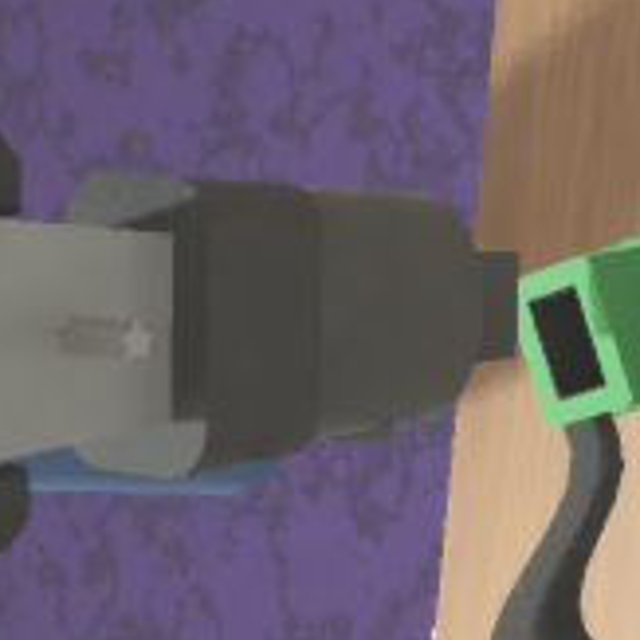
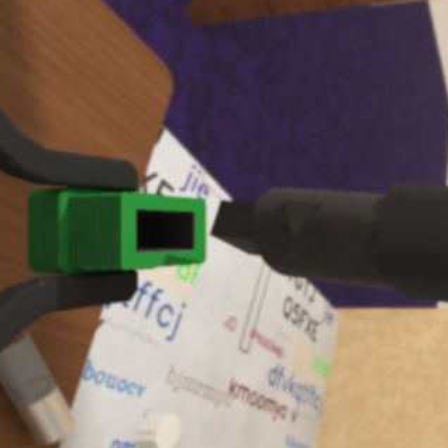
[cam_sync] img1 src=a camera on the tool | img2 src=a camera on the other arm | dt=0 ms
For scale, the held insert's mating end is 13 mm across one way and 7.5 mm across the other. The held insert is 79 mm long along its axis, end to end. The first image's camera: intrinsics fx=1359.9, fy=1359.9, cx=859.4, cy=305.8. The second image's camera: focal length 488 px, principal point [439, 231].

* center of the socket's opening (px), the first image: [566, 343]
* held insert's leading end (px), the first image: [493, 302]
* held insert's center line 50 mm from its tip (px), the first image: [145, 324]
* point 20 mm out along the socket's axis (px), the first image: [461, 371]
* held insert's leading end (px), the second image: [234, 228]
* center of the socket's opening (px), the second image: [167, 231]
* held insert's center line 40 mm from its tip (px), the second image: [414, 245]
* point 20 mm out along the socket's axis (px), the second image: [246, 231]
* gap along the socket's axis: 10.3 mm
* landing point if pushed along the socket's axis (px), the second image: [195, 228]
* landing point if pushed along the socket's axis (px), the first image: [546, 291]
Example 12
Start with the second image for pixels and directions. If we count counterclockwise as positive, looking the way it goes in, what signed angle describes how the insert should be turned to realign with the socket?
20°
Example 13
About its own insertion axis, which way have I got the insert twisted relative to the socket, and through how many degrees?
Clockwise, through 20 degrees.
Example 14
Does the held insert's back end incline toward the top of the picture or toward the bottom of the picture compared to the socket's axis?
down
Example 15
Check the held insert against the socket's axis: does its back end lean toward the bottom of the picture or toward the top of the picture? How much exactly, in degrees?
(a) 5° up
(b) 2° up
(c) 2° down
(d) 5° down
d
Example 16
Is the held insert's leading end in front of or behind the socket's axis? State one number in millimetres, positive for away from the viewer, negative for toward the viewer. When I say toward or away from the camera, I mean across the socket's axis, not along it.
+7.1
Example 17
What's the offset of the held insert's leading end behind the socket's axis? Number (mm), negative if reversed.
+7.1
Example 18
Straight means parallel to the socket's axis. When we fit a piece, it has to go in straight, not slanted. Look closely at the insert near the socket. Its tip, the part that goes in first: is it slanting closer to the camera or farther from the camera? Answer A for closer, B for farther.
A
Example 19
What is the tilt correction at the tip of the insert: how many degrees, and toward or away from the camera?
4° away from the camera
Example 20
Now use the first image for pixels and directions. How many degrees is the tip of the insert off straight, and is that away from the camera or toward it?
4°, away from the camera
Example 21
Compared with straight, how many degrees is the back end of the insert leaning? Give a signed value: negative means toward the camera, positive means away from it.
-4°
